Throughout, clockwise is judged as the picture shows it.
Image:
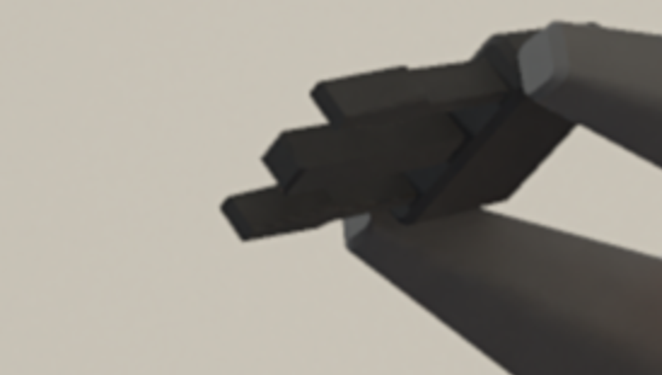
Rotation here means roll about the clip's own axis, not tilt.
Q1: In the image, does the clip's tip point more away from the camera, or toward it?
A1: Toward
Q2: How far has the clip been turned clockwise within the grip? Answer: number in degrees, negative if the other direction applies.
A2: -9
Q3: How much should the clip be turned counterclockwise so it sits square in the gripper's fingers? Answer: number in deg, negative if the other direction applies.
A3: -9
